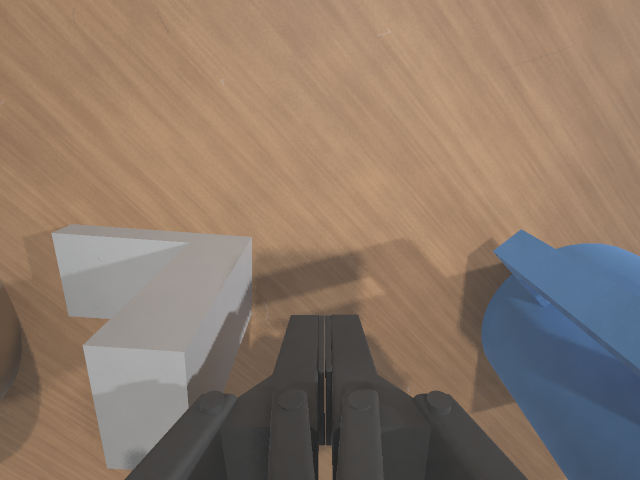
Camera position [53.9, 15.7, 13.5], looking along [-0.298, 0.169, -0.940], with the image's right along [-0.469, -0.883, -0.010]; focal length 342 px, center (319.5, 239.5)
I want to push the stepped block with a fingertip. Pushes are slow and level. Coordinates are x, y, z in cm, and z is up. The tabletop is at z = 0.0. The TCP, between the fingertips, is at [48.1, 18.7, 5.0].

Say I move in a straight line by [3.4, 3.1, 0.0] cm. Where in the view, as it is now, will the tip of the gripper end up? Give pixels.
[173, 300]

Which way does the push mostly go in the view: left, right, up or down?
left

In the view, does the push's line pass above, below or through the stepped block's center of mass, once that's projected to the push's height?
Above it

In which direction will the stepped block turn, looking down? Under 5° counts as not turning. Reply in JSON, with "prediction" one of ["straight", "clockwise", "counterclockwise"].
{"prediction": "counterclockwise"}
